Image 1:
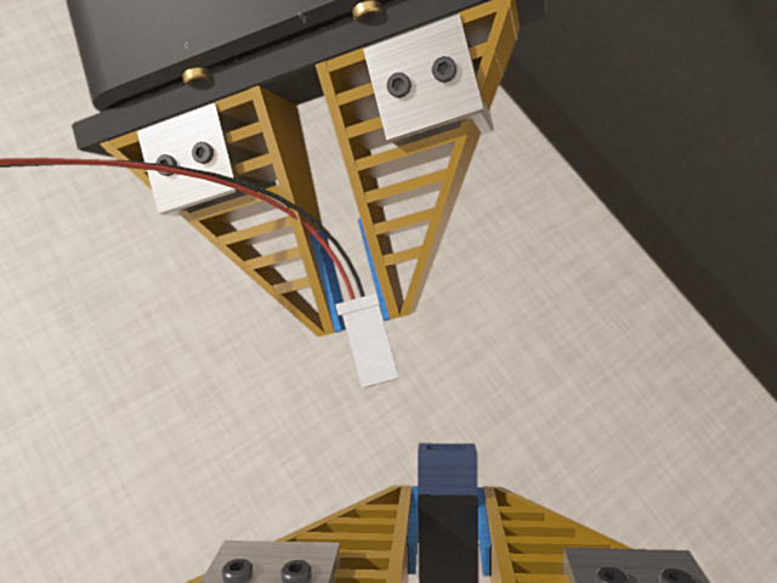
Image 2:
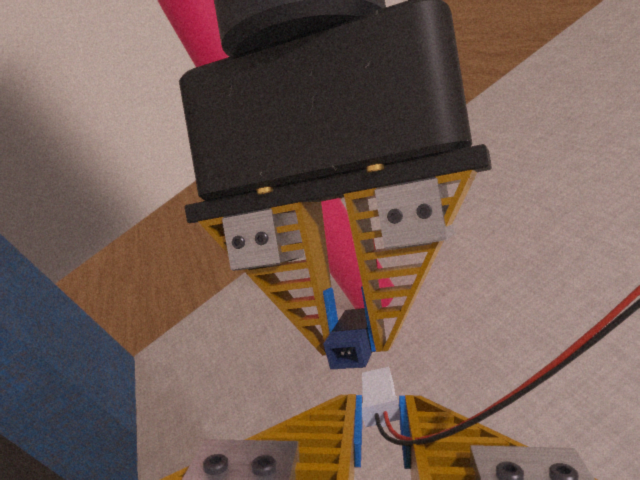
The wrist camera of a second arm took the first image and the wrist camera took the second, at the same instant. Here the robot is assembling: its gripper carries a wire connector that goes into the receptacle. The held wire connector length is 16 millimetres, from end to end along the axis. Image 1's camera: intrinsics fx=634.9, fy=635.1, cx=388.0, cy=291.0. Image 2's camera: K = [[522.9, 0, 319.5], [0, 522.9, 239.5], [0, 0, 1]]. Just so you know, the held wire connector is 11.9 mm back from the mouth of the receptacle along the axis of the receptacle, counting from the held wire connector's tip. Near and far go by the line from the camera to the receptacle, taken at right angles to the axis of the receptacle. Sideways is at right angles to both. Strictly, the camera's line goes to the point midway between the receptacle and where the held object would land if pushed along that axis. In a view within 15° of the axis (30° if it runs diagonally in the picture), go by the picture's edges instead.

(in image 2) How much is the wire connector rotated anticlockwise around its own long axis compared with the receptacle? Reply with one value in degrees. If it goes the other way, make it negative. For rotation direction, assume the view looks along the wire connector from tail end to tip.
+3

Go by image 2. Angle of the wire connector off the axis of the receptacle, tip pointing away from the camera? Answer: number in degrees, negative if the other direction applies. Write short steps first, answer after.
Tip at (377, 376)
10 mm back along its center line: (379, 398)
If it were straight, that would be at (368, 399)
The difference has a component of 4.9 px nearer to the camera
At about 3.5 px/mm, that's 4.9 / 3.5 = 1.4 mm
Its tail end leans asin(1.4 / 10) = 8° that way, so its tip points further from the camera
So: +8

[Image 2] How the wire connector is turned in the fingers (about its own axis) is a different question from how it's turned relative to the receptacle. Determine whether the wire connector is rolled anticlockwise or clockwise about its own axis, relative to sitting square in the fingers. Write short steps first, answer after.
Across its tip, its midline runs from (364, 379) to (390, 373)
Square in the fingers, that would run from (363, 376) to (391, 376)
So it's rolled about 14° anticlockwise
So: Anticlockwise

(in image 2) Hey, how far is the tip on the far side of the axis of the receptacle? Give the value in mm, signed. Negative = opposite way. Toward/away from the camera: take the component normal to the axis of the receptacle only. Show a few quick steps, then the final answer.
Image 2: tip at (377, 376), receptacle at (344, 355)
Image 1: tip at (381, 383), receptacle at (447, 447)
Let g be the gap along the axis, d the offset away from image 2's camera, and s the offset to the right in image 2
s ≈ 10.3 mm
In image 2 it looks 0.5 mm out along the axis: 0.55 g + 0.83 d - 0.05 s = 0.5
In image 1 it looks 11.7 mm out along the axis: 0.98 g + 0.17 d + 0.11 s = 11.7
Solving: g = 11.9 mm, d = -6.7 mm
So: -6.7

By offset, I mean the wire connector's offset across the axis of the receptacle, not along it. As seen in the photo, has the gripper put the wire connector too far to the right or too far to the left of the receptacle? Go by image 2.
It has put it too far to the right.

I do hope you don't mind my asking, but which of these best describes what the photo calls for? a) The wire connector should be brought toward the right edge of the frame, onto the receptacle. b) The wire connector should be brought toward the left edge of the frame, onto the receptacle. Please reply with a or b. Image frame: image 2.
b

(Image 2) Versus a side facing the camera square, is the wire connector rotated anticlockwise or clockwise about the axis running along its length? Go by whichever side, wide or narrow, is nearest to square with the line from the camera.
Anticlockwise

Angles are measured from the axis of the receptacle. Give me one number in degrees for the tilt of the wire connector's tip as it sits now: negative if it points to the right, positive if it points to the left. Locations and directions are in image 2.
+12°

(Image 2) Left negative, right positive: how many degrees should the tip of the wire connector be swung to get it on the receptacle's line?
12°
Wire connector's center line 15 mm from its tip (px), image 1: (360, 306)
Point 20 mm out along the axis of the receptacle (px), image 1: (445, 339)
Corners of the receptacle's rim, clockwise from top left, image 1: (426, 444), (466, 444), (468, 450), (426, 450)
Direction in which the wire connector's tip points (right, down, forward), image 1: [0.26, 0.96, -0.07]
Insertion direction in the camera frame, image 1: [0.01, 1.00, -0.04]
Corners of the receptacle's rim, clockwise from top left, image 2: (329, 348), (355, 346), (358, 362), (334, 364)
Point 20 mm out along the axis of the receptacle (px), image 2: (323, 395)
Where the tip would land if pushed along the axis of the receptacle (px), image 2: (386, 353)
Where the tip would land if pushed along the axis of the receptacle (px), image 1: (381, 446)

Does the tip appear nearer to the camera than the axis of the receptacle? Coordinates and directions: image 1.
No

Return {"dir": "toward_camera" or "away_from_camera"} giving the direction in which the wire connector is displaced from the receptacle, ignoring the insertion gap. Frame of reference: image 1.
{"dir": "away_from_camera"}
